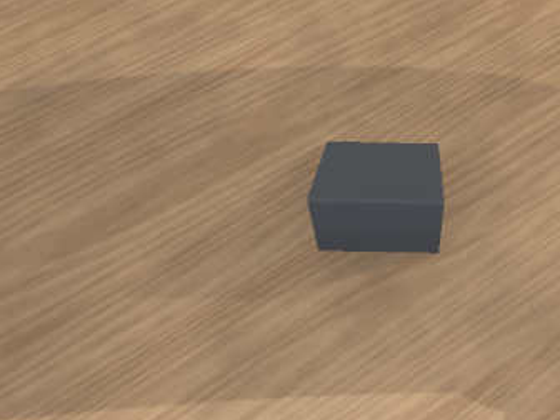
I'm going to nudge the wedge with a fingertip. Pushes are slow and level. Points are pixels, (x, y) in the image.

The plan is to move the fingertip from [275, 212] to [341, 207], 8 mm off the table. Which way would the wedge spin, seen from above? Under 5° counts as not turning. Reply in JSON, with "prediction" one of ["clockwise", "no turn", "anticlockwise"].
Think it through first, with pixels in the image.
In the image, it goes mostly right.
The center of mass is at [379, 195]. Projected to the push's height, it's at [379, 202].
The push's line passes through the center of mass.
Pushing right, through the center of mass, slides it with almost no turn.
Answer: {"prediction": "no turn"}
